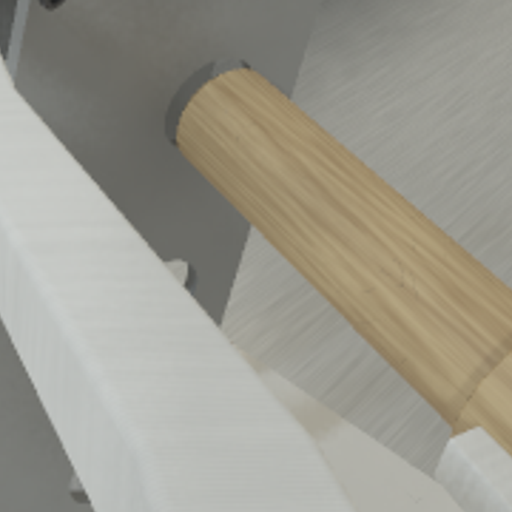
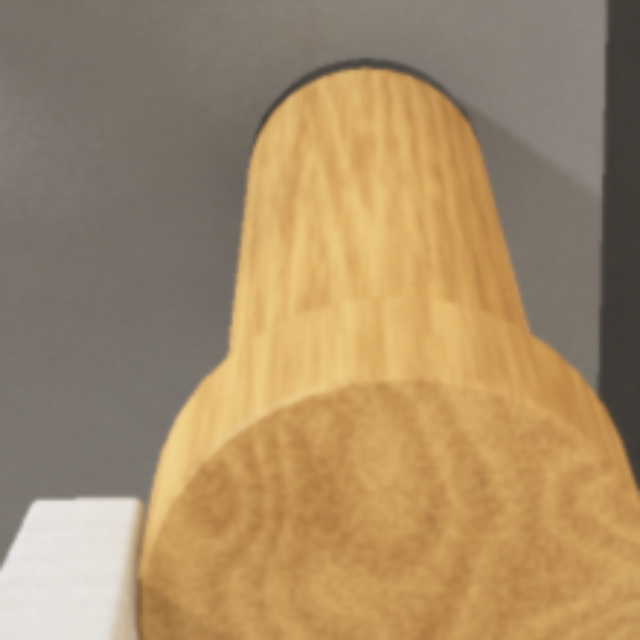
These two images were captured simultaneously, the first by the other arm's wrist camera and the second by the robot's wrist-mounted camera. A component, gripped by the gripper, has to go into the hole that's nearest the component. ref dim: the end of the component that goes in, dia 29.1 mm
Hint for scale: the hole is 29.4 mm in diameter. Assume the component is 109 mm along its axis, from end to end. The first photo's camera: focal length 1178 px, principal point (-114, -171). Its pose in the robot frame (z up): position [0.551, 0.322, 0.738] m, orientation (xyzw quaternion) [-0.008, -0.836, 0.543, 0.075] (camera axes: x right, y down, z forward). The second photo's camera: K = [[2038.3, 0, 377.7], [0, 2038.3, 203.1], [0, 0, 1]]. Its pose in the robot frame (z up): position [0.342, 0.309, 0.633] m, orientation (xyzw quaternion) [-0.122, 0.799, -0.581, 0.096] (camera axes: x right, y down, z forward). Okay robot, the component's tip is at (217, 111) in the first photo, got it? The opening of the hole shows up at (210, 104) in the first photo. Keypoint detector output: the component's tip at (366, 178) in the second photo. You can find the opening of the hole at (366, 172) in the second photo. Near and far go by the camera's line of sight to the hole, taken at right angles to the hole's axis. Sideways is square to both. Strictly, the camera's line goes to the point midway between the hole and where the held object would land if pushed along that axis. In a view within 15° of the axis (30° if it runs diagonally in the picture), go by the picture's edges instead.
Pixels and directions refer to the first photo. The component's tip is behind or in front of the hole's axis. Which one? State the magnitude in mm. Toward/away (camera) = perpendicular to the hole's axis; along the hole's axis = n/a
0.1 mm in front
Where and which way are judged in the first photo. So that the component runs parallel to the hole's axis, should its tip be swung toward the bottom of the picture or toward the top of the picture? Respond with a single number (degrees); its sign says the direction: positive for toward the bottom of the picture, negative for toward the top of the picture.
0.0
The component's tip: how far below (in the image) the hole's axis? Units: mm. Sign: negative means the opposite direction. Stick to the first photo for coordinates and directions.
-0.1
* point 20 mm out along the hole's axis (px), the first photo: (261, 152)
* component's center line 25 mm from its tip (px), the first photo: (283, 172)
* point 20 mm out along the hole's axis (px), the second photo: (369, 222)
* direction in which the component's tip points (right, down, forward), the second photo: [-0.03, -0.31, 0.95]
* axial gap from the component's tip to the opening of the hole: 3.0 mm
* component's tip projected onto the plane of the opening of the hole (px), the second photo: (366, 171)
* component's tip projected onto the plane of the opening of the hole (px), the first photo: (210, 104)
